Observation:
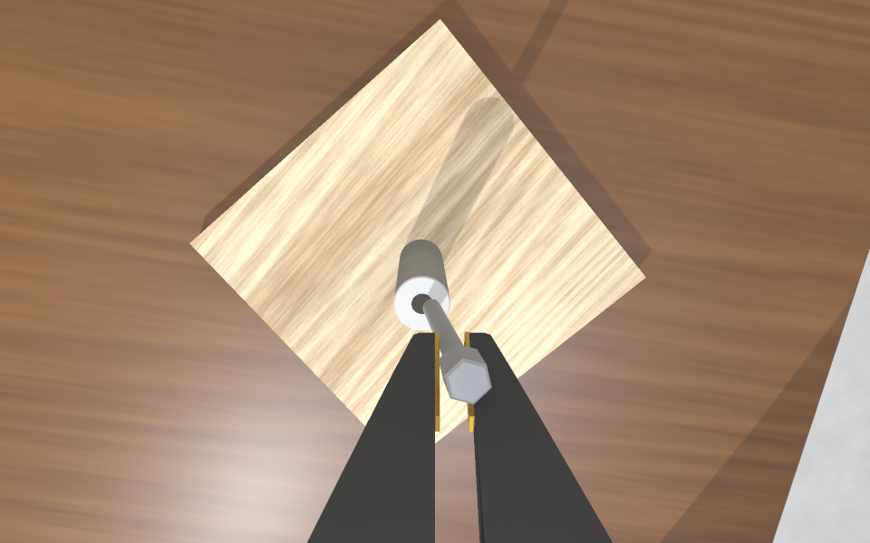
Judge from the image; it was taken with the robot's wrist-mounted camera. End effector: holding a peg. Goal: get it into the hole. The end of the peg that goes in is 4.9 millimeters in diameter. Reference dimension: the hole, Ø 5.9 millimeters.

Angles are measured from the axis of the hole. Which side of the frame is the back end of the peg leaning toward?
Right

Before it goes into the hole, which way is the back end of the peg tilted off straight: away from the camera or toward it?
The back end is tilted 4° toward the camera.

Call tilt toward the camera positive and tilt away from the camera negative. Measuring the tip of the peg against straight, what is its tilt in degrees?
-4°

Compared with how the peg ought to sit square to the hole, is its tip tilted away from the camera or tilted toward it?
Away from the camera

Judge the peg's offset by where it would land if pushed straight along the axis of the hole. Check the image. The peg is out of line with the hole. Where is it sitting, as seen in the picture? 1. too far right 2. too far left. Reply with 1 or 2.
1

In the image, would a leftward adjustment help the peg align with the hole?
Yes

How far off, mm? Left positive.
-2.6 mm
